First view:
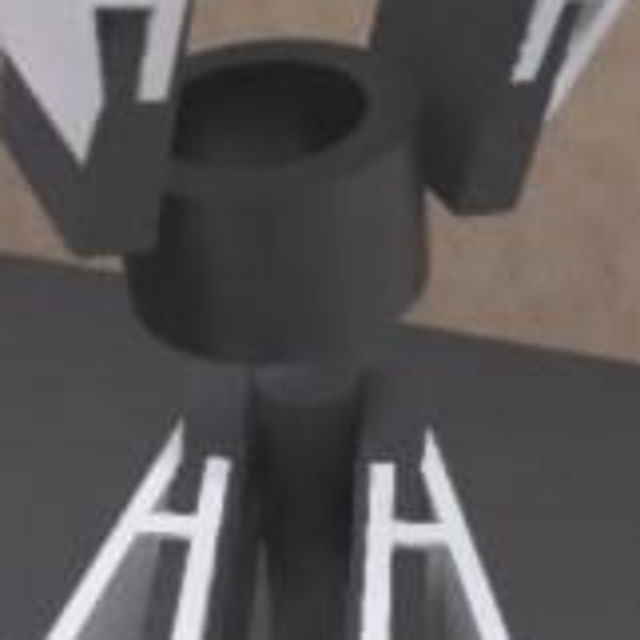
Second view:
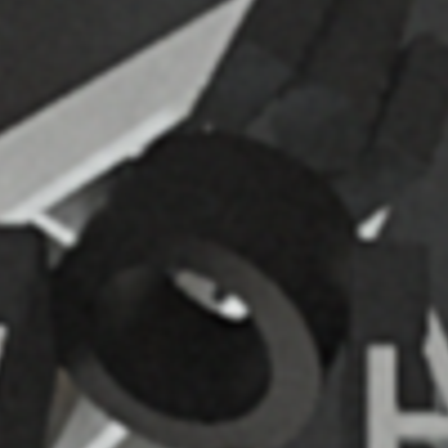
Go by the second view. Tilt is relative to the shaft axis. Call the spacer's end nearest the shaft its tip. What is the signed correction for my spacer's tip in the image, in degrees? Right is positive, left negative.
-5°
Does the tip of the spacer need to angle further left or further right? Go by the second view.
Further left
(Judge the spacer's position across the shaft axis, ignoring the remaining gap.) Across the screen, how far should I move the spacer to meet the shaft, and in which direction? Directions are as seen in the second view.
3.6 mm to the right
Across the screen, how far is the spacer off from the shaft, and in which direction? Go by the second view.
3.6 mm to the left
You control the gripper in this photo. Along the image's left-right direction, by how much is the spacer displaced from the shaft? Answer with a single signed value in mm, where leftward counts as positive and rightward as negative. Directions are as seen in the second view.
+3.6 mm
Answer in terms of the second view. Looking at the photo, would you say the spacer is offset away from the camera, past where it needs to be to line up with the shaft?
Yes
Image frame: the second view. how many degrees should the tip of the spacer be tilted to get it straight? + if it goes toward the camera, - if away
-2°
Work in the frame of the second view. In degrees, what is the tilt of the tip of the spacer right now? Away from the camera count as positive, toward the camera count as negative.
-2°
